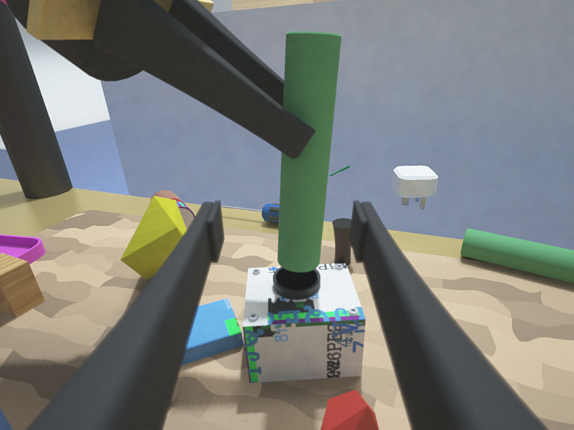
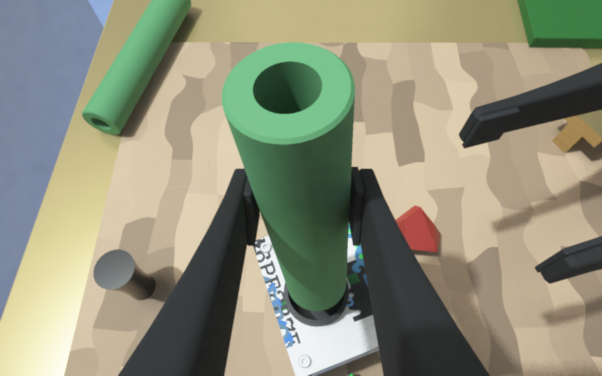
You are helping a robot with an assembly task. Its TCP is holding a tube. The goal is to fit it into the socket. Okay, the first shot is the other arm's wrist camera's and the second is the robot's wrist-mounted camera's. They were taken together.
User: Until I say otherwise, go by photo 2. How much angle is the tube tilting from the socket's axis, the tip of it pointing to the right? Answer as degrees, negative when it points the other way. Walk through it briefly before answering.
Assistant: Tip at (316, 281)
50 mm back along its center line: (309, 234)
If it were straight, that would be at (317, 244)
The difference has a component of 7.8 px to the left
At about 3.11 px/mm, that's 7.8 / 3.11 = 2.5 mm
Its top leans asin(2.5 / 50) = 3° that way, so its tip points to the right
Final answer: 3
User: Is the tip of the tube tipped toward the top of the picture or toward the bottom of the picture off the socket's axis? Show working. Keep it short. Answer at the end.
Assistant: Tip at (316, 281)
50 mm back along its center line: (309, 234)
If it were straight, that would be at (317, 244)
The difference has a component of 10.6 px toward the top of the picture
At about 2.97 px/mm, that's 10.6 / 2.97 = 3.6 mm
Its top leans asin(3.6 / 50) = 4° that way, so its tip points toward the bottom of the picture
Final answer: down
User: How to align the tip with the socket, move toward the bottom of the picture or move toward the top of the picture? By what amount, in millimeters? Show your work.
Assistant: Tip at (316, 281), socket at (316, 290)
Gap along the axis ≈ 11.7 mm
Pushed straight in, it lands at (316, 287)
Its miss has a component of 3.5 px toward the top of the picture
Scale that way ≈ 2.24 px/mm
Offset = 3.5 / 2.24 = 1.6 mm
Final answer: down, 1.6 mm
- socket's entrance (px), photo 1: (296, 276)
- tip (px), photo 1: (298, 260)
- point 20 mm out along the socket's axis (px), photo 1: (295, 247)
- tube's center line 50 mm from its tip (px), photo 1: (303, 179)
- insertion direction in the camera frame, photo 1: [0.04, 0.90, 0.43]
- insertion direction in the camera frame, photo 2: [0.02, 0.43, 0.90]
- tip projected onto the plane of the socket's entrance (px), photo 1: (298, 276)
